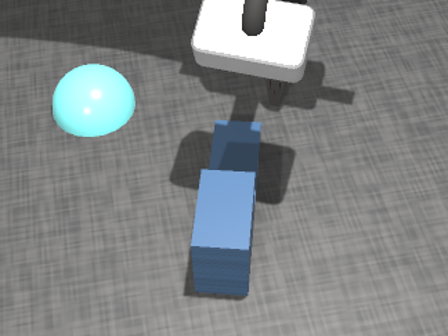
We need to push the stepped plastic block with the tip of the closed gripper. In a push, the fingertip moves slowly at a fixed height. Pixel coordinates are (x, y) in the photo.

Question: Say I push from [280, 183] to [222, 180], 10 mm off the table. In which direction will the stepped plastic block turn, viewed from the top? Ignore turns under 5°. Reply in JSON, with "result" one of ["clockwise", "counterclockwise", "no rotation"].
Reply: {"result": "counterclockwise"}
